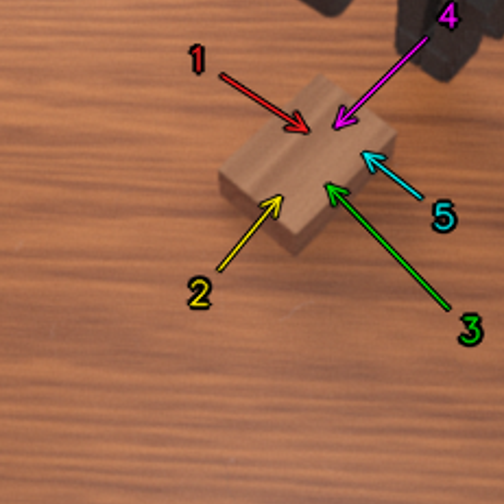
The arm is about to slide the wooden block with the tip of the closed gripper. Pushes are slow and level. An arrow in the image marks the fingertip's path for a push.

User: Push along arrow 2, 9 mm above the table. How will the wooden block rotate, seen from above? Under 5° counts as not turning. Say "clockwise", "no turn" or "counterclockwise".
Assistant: no turn
